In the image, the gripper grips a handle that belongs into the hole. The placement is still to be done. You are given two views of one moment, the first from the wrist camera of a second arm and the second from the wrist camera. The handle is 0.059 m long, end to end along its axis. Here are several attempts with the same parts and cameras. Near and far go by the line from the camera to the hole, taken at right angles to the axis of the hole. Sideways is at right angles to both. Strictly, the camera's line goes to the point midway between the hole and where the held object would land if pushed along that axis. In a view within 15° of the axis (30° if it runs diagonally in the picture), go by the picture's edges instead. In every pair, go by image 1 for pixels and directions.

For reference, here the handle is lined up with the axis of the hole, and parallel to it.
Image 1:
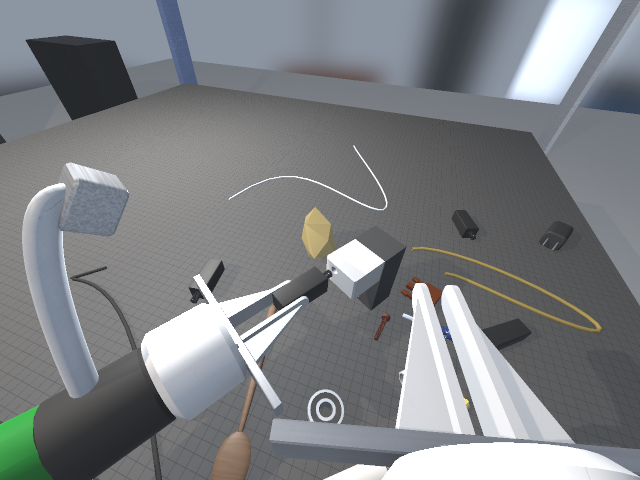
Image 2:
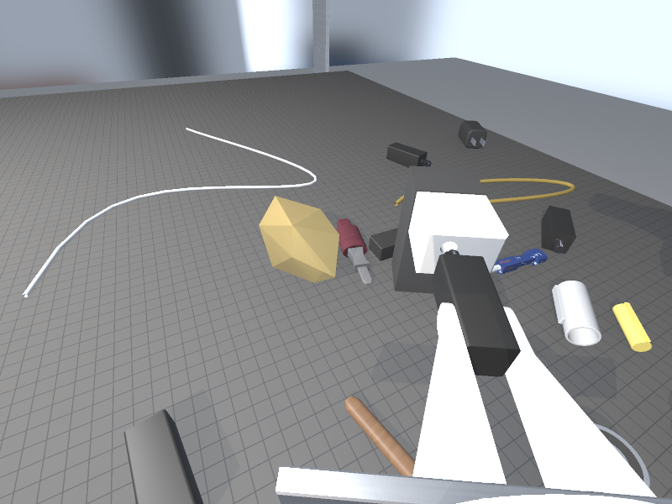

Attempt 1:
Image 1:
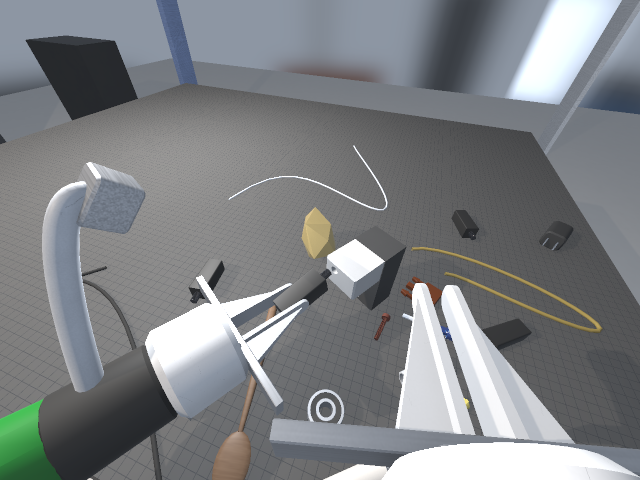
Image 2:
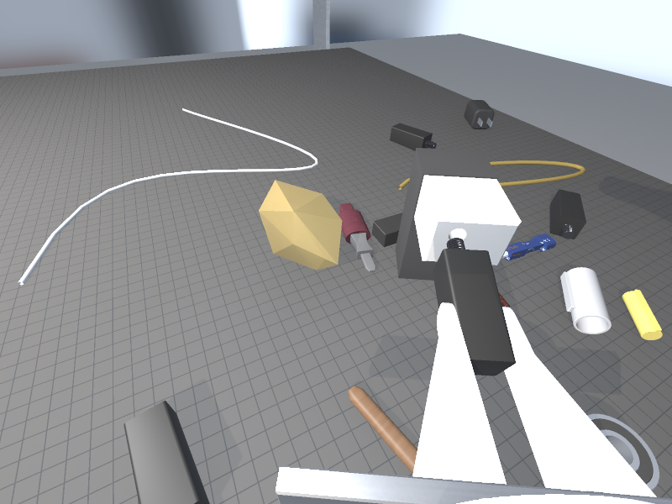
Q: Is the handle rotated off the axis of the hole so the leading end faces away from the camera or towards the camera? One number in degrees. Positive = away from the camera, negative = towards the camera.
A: -9.3

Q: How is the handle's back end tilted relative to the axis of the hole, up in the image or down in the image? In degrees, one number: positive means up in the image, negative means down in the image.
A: -6.5
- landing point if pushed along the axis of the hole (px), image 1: (332, 269)
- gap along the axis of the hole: 4.8 mm
